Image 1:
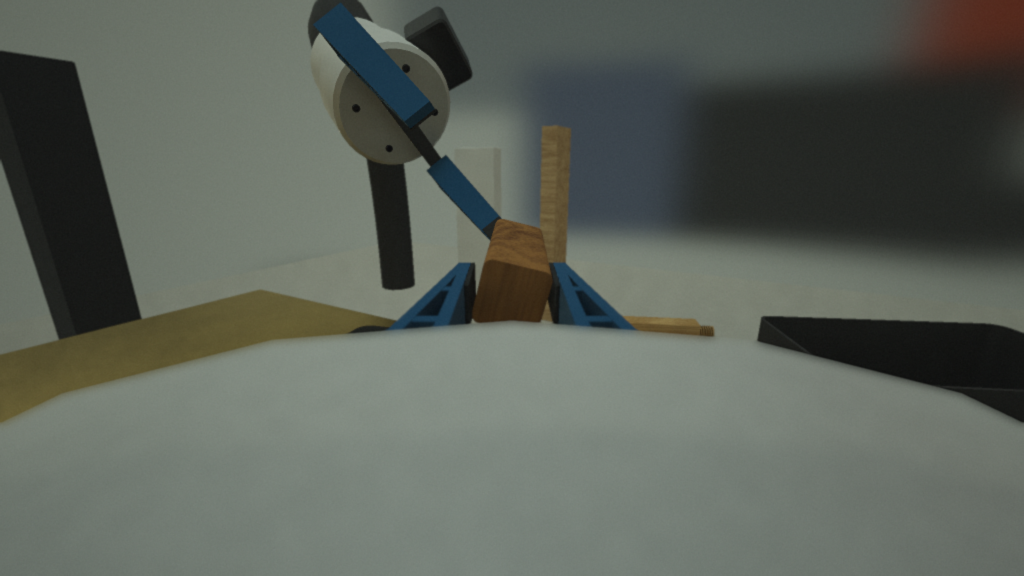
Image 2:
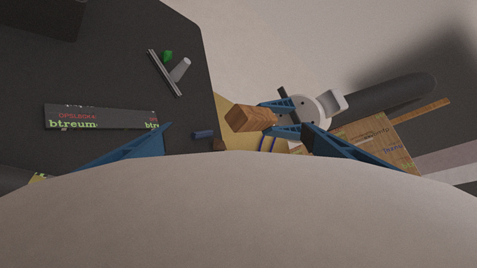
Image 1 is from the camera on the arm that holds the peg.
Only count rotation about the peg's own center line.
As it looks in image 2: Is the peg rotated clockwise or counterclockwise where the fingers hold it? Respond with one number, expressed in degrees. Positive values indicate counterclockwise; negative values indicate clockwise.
+14
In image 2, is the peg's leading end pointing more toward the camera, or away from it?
toward
